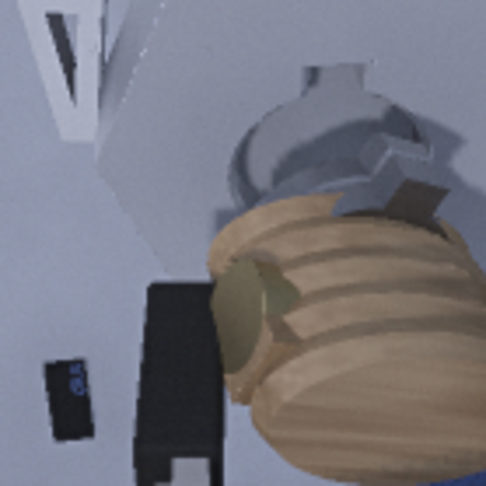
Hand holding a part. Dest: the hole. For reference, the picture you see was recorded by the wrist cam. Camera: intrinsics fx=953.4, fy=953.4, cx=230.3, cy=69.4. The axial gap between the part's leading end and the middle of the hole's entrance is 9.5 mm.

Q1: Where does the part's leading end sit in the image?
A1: (329, 230)

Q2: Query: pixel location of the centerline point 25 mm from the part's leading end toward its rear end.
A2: (403, 397)

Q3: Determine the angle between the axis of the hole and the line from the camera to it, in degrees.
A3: 43°

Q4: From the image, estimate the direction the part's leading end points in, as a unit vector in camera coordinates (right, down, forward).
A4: [-0.23, -0.57, 0.79]

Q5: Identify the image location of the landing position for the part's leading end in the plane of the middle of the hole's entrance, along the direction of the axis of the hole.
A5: (317, 179)

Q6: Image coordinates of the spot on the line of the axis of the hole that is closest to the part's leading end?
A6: (343, 222)

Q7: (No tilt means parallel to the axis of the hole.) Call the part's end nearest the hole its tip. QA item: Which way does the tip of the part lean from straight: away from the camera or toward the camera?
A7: The tip leans 2° toward the camera.

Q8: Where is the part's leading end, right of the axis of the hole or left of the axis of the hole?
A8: left

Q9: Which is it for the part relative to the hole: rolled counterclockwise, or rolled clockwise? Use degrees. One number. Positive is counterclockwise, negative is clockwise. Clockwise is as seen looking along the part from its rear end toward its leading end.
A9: -27

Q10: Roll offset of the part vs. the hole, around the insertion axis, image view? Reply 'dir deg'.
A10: cw 27

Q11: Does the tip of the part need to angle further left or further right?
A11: Further right

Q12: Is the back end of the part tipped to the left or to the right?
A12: right

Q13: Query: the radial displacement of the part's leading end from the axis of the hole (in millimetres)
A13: 2.1 mm
